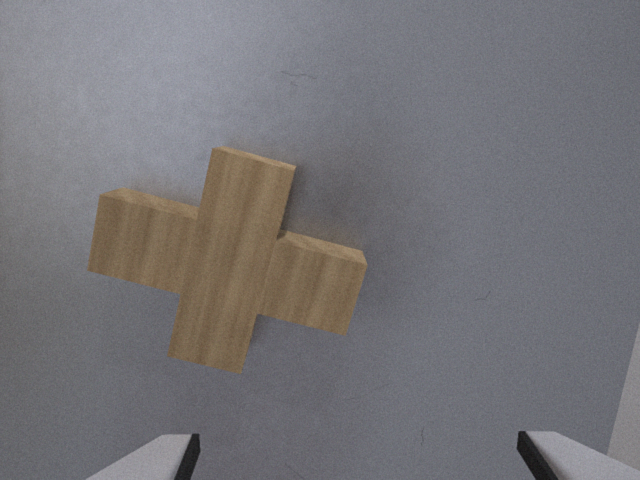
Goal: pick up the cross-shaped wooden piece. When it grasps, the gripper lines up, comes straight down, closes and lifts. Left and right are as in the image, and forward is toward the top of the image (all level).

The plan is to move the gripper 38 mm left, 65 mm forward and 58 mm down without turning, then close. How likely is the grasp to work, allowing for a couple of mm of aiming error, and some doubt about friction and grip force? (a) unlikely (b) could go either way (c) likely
a

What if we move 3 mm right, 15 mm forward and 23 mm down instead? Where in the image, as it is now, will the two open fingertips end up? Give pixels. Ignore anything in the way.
[228, 341] and [499, 340]

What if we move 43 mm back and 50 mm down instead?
[240, 455] and [448, 454]

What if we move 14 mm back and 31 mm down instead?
[226, 415] and [470, 413]

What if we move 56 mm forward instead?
[184, 212] and [542, 211]

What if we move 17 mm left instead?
[129, 442] and [446, 439]
